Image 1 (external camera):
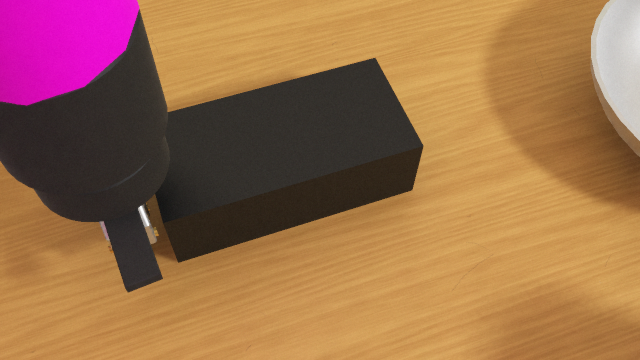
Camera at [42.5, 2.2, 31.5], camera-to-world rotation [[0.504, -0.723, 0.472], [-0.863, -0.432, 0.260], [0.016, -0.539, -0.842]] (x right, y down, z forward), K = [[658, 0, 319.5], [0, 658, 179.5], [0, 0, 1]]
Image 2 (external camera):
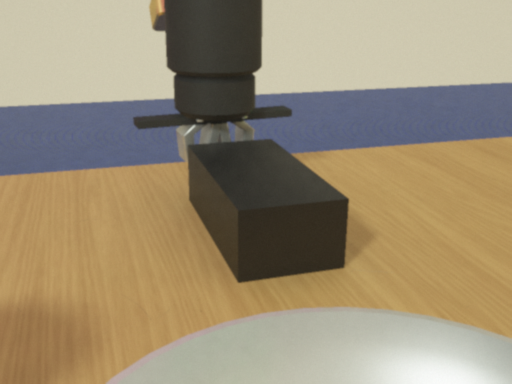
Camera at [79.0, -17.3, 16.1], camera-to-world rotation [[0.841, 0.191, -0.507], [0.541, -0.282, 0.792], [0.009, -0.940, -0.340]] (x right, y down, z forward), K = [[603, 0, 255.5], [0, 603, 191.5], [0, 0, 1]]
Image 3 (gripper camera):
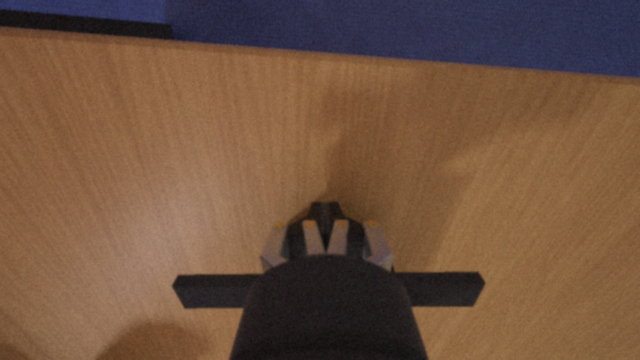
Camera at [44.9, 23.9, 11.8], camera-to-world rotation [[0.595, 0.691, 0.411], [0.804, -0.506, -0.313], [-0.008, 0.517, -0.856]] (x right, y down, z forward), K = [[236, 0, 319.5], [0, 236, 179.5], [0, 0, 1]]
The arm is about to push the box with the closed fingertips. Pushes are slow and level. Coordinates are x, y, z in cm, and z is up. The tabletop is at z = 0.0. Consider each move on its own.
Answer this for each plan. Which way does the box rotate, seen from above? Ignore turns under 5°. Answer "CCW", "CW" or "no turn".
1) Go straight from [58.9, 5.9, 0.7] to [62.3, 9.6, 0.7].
CCW
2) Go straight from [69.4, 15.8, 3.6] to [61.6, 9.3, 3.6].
CW
